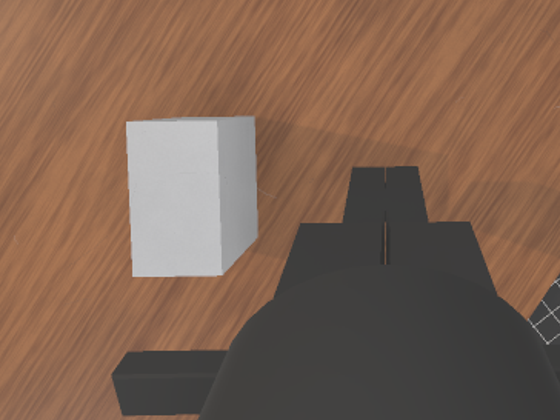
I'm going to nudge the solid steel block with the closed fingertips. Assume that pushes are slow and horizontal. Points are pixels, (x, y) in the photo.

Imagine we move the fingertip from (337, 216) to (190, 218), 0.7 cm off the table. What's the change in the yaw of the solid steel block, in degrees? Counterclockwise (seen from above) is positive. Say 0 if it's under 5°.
-64
